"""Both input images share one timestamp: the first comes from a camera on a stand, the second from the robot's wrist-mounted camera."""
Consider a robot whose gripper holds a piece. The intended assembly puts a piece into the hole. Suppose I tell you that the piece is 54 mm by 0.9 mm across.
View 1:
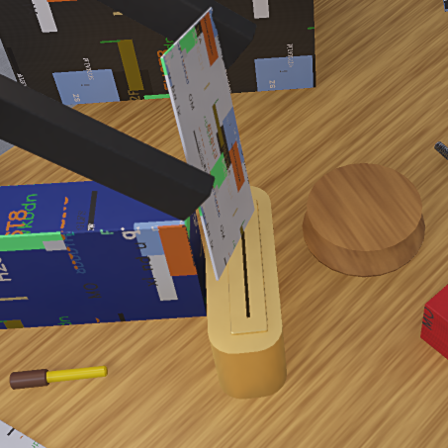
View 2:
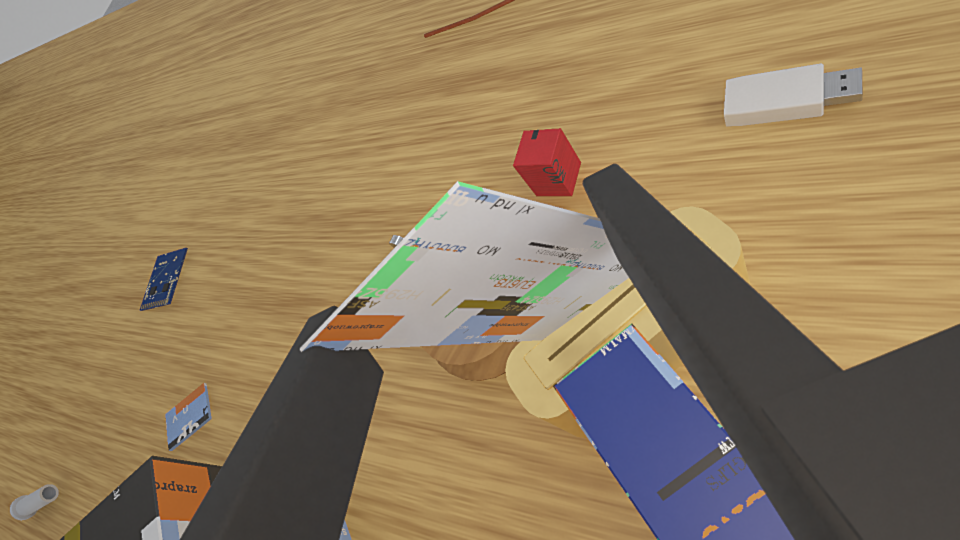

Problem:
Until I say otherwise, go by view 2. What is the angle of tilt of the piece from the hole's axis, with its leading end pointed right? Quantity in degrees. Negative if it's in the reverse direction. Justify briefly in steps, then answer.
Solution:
Leading end at [604, 293]
50 mm back along its center line: [495, 286]
If it were straight, that would be at [539, 212]
The difference has a component of 54.4 px left
At about 4.08 px/mm, that's 54.4 / 4.08 = 13.3 mm
Its back end leans asin(13.3 / 50) = 15° that way, so its leading end points right
Final answer: +15

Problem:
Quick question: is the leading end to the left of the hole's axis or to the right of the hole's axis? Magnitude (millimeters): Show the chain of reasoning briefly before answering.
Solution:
Leading end at [604, 293], hole at [612, 304]
Gap along the axis ≈ 12.7 mm
Pushed straight in, it lands at [616, 308]
Its miss has a component of 3.2 px right
Scale that way ≈ 3.15 px/mm
Offset = 3.2 / 3.15 = 1.0 mm
Final answer: 1.0 mm right

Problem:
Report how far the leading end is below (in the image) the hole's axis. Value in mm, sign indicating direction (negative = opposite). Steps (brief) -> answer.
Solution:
Leading end at [604, 293], hole at [612, 304]
Gap along the axis ≈ 12.7 mm
Pushed straight in, it lands at [616, 308]
Its miss has a component of 5.0 px toward the bottom of the picture
Scale that way ≈ 2.92 px/mm
Offset = 5.0 / 2.92 = 1.7 mm
Final answer: +1.7

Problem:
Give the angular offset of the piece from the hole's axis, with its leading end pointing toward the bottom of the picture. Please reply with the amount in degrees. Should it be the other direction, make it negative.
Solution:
-16

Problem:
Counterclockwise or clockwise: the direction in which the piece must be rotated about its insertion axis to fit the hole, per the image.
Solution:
counterclockwise

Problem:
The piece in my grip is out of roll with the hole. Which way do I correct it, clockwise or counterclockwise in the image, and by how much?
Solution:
Counterclockwise, by 15°.

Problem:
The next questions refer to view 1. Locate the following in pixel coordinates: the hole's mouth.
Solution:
[244, 262]

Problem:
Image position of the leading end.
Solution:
[236, 243]

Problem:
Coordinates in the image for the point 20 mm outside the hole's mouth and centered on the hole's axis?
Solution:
[240, 231]

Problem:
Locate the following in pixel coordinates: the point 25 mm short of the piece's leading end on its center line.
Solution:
[224, 187]

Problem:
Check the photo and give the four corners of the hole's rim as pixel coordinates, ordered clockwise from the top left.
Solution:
[239, 213], [243, 212], [250, 315], [246, 315]

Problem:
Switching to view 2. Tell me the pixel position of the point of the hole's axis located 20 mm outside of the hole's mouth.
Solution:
[593, 279]

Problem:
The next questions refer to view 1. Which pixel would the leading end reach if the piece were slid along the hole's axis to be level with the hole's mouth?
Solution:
[239, 262]

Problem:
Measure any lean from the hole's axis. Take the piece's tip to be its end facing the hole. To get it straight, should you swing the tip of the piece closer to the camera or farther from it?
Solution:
farther

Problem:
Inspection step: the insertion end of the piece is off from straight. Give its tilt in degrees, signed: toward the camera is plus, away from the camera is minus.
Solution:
23°
